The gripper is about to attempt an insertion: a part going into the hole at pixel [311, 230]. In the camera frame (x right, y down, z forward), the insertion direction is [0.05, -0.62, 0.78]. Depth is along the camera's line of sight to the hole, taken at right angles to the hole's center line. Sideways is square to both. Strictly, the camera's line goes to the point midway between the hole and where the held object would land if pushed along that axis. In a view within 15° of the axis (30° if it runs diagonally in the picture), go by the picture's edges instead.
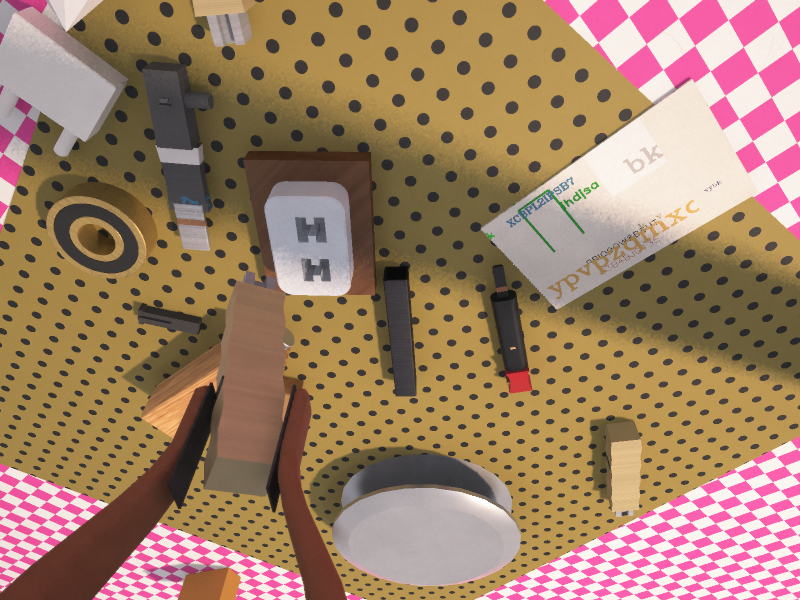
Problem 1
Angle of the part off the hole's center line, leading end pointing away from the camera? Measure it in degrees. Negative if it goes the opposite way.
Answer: 5
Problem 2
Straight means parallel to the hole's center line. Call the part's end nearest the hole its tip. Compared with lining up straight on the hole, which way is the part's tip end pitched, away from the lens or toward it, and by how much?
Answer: Away from the lens, 5°
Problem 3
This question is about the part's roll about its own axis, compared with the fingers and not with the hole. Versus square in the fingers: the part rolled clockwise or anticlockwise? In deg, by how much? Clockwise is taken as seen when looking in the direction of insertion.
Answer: 26° clockwise
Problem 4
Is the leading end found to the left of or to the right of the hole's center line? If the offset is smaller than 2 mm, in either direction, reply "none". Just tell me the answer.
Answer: Left
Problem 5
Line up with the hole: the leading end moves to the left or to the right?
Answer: Right
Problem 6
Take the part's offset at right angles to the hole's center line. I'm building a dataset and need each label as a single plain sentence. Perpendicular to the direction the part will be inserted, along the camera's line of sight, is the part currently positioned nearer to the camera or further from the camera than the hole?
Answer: It is positioned further from the camera.
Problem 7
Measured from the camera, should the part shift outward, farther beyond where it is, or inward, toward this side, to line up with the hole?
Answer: Inward
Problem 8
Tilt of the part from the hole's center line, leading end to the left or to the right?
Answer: Left
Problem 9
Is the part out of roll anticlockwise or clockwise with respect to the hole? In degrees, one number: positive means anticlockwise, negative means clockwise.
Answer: -26
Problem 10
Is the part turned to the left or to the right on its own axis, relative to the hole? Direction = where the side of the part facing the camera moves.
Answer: Right
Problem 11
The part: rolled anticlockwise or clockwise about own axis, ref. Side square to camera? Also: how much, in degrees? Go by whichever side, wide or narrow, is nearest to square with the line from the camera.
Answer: 13° clockwise
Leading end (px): [256, 285]
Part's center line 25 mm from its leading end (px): [253, 336]
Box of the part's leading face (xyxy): [239, 271, 274, 299]
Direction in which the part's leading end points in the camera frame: [-0.16, -0.60, 0.78]
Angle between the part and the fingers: 12°
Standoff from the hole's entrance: 30.8 mm
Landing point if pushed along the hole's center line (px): [277, 234]
